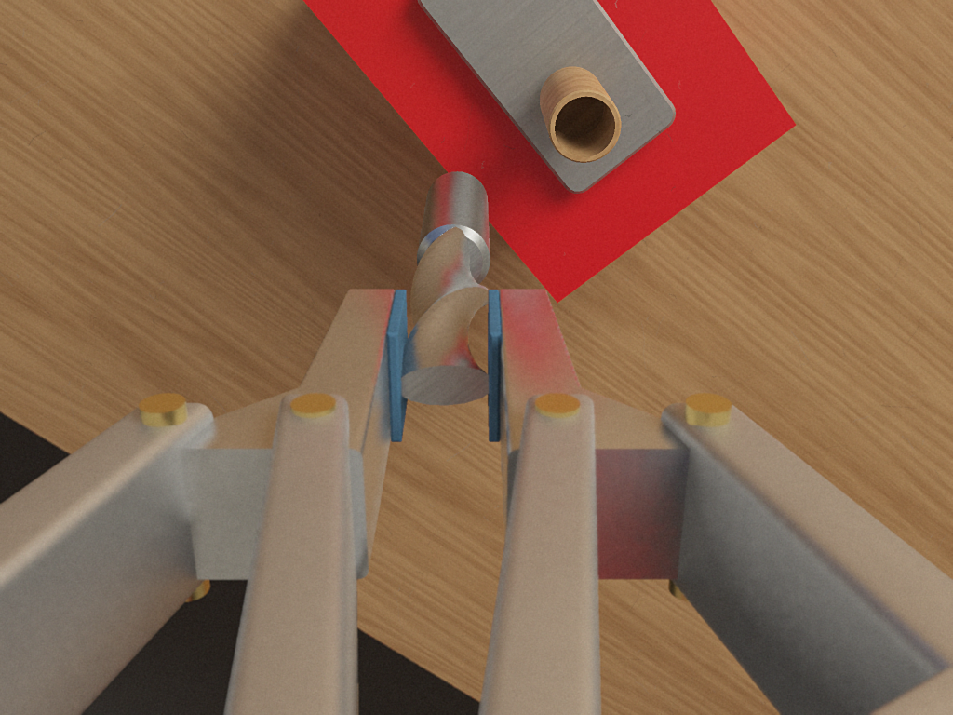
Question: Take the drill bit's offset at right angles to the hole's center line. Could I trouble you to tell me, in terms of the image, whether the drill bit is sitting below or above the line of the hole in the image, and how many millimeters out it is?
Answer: Below, 11.3 mm
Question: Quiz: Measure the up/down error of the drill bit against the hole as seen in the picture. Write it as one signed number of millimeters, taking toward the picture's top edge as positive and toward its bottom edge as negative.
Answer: -11.3 mm
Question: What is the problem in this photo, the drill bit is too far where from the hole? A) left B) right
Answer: A
